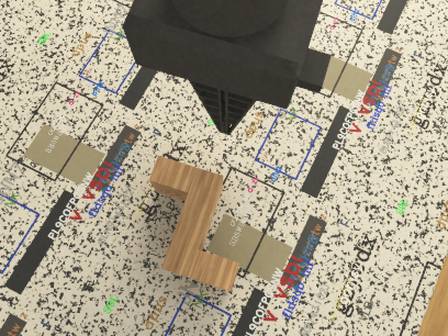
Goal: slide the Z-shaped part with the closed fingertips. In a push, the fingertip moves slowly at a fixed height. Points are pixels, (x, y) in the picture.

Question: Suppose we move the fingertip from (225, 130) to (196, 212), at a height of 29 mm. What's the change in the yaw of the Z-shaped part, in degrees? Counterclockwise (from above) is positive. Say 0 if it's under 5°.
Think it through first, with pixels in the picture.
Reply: In the picture, it goes mostly down.
The center of mass is at (194, 224).
The push's line passes through the center of mass.
Pushing down, through the center of mass, slides it with almost no turn.
Answer: 0
